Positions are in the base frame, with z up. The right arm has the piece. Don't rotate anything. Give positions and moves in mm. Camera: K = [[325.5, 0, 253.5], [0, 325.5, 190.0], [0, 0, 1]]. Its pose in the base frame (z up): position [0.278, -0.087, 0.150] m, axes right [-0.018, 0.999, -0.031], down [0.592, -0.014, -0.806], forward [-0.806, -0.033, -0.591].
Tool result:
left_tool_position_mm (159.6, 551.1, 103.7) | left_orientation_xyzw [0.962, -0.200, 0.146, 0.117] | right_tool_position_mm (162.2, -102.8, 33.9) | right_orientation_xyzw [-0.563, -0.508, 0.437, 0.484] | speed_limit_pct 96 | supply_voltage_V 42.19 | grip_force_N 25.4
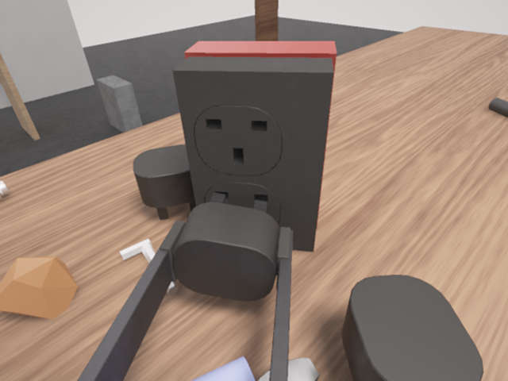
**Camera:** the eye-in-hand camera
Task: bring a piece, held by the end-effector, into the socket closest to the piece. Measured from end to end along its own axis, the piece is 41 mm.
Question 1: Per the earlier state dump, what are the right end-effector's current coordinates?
(162.2, -102.8, 33.9)

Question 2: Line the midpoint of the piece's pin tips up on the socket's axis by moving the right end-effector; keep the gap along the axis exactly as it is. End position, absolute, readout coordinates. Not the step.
(162.2, -102.7, 28.6)
